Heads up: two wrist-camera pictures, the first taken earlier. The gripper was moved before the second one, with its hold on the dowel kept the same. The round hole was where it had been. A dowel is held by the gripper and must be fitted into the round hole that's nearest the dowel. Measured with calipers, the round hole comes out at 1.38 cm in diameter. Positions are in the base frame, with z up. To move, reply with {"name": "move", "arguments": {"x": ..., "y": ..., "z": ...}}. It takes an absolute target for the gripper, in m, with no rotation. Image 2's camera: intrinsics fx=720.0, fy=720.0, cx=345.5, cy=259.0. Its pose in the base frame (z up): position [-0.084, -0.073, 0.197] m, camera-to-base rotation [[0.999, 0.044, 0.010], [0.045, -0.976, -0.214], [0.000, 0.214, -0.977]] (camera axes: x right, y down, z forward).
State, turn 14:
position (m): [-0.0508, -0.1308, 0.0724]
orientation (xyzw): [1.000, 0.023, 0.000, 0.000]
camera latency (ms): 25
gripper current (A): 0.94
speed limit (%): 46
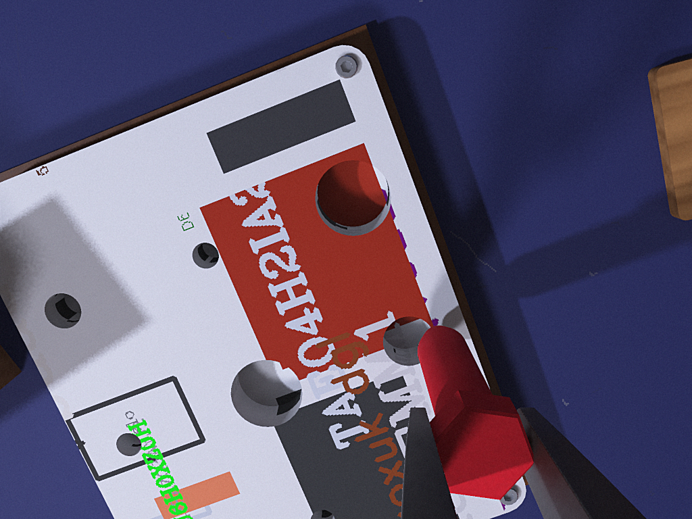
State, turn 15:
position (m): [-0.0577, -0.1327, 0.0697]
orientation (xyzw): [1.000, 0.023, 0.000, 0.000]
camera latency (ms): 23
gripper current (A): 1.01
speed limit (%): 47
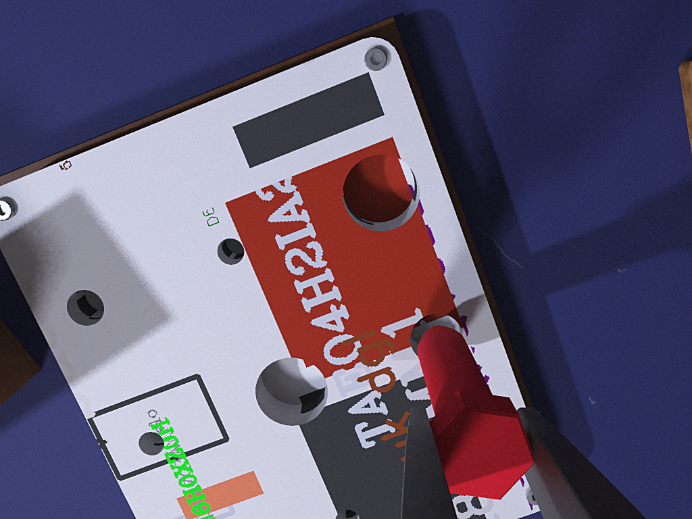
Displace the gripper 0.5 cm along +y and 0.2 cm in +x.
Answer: {"name": "move", "arguments": {"x": -0.0557, "y": -0.1277, "z": 0.0697}}
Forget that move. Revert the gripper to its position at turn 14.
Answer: {"name": "move", "arguments": {"x": -0.0508, "y": -0.1308, "z": 0.0724}}
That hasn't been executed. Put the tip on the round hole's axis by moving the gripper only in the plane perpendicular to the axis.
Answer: {"name": "move", "arguments": {"x": -0.0577, "y": -0.1334, "z": 0.0697}}
